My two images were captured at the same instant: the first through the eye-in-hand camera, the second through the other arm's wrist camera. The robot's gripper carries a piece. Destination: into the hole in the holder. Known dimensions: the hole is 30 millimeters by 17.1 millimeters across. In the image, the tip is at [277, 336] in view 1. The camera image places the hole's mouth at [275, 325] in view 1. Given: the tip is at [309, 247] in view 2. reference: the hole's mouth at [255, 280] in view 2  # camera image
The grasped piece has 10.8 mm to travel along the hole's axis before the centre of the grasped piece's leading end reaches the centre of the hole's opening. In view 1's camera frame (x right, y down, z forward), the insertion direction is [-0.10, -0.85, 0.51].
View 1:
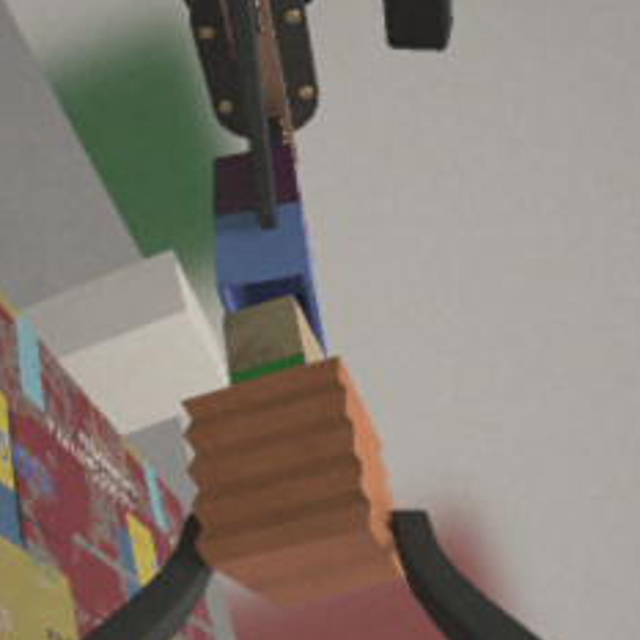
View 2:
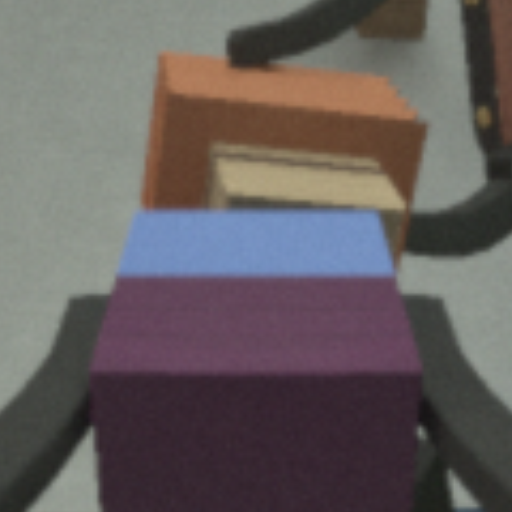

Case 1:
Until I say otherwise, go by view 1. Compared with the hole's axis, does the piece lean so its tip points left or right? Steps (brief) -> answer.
Tip at [277, 336]
50 mm back along its center line: [312, 545]
If it were straight, that would be at [297, 536]
The difference has a component of 14.4 px right
At about 5.11 px/mm, that's 14.4 / 5.11 = 2.8 mm
Its back end leans asin(2.8 / 50) = 3° that way, so its tip points left
So: left
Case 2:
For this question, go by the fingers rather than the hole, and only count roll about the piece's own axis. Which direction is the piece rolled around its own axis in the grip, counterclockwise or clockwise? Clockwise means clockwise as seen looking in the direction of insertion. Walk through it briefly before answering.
Across its tip, its midline runs from [245, 345] to [309, 327]
Square in the fingers, that would run from [243, 341] to [310, 331]
So it's rolled about 15° counterclockwise
So: counterclockwise
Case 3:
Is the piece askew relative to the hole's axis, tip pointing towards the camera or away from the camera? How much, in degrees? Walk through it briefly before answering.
If it were straight, the piece would be seen about 50° from end-on
It's seen about 57° from end-on
Its back end leans 57 - 50 = 7° away from the camera, so its tip points towards the camera
So: towards, 7°
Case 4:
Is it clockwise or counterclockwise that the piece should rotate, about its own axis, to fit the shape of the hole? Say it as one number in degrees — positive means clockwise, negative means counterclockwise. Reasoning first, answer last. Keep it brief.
Across its tip, its midline runs from [245, 345] to [309, 327]
Matched to the hole, that would run from [244, 343] to [309, 329]
So it's rolled about 8° counterclockwise
So: 8
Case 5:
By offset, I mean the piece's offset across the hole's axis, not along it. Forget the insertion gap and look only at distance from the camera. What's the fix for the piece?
Move it away from the camera.
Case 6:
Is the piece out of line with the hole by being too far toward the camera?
Yes
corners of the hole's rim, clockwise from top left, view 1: [228, 290], [300, 277], [317, 356], [253, 367]
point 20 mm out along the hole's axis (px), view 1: [282, 390]
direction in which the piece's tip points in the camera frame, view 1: [-0.16, -0.90, 0.40]
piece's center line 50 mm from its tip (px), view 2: [266, 145]
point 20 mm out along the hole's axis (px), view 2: [255, 232]
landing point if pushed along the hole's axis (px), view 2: [312, 274]
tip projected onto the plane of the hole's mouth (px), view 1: [273, 302]
